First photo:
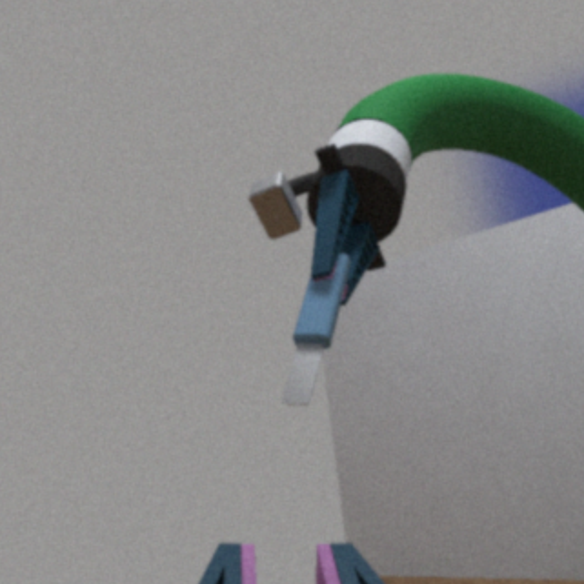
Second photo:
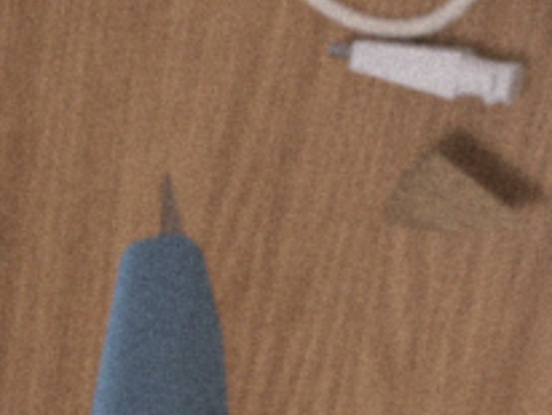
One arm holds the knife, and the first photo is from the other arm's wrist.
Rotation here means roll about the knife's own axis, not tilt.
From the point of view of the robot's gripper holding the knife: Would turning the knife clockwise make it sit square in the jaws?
yes

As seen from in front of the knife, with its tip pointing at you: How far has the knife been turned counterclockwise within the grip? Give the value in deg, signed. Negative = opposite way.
-14.2

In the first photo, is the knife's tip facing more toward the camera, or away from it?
toward

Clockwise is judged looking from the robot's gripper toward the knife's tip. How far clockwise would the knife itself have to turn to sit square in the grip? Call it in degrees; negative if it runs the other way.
14.2
